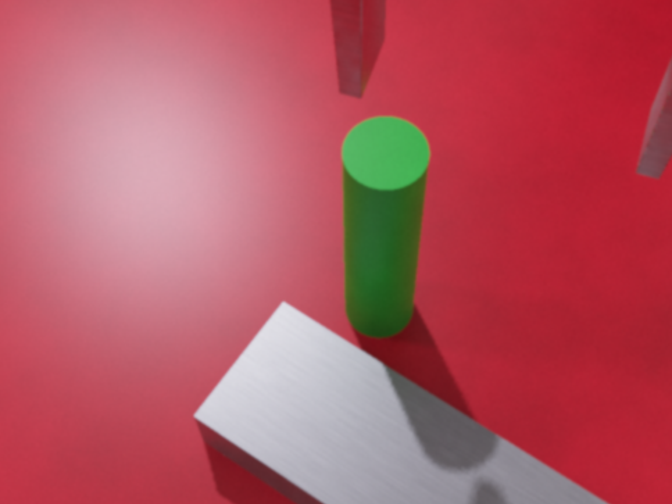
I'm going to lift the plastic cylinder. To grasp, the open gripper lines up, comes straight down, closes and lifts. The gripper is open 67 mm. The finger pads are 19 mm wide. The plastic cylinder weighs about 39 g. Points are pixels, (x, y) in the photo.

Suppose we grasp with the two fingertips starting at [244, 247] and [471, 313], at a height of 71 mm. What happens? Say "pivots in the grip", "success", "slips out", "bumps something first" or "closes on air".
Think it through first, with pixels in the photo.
Way in: clear.
Between the pads: nothing. They close 5 mm to the side of it.
Answer: closes on air
